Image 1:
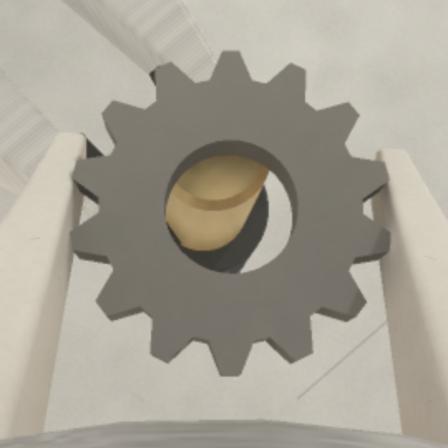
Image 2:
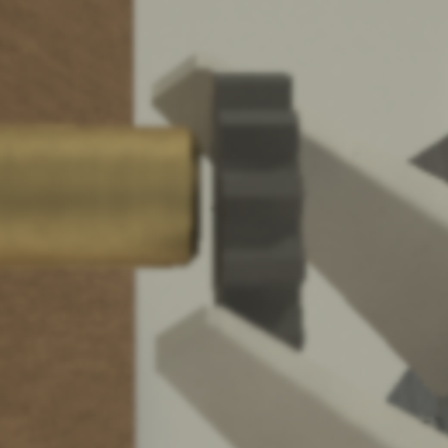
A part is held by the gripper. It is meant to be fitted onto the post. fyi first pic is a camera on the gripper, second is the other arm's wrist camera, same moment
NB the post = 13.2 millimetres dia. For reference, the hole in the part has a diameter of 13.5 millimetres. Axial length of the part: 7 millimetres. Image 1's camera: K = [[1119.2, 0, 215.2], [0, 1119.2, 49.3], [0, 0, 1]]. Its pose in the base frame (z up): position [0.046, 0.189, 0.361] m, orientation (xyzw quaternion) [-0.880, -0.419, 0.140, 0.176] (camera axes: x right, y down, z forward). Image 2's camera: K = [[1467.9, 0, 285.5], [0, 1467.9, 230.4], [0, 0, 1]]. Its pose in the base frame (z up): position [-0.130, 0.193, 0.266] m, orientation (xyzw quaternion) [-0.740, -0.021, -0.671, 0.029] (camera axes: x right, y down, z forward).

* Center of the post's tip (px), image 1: [213, 149]
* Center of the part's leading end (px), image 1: [228, 217]
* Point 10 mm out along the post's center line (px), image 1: [217, 132]
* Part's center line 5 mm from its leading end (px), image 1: [230, 209]
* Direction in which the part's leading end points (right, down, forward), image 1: [-0.02, 0.31, 0.95]
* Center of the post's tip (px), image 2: [198, 196]
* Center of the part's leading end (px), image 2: [216, 239]
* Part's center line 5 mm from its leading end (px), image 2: [267, 238]
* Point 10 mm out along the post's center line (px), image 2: [304, 197]
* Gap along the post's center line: 2 mm
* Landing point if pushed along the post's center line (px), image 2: [194, 239]
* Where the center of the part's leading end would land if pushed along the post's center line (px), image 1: [227, 219]
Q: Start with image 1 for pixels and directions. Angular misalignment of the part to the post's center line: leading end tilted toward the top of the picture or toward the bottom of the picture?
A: Down
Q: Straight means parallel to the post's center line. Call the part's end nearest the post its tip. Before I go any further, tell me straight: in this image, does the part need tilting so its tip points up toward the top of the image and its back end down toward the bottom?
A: Yes
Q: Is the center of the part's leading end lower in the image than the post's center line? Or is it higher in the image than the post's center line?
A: Lower
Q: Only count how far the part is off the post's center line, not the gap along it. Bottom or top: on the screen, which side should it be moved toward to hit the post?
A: top
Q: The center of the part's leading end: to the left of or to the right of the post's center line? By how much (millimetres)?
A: Right, 2 mm
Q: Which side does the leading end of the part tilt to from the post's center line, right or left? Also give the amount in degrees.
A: Right, 0.7 degrees
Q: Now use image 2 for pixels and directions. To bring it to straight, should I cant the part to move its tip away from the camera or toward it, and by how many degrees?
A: Tip toward the camera, 2.1°
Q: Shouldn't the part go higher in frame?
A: Yes
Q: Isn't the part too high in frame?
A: No
